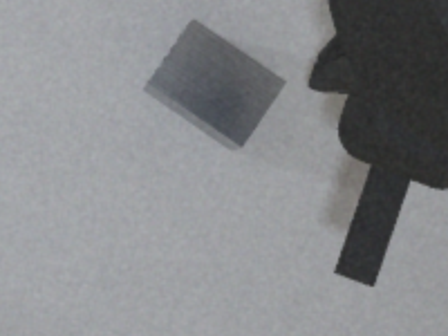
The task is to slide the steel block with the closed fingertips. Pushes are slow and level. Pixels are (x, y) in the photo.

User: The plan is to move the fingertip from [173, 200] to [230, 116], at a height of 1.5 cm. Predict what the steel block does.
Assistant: It slides, and turns counterclockwise by about 30° (seen from above).
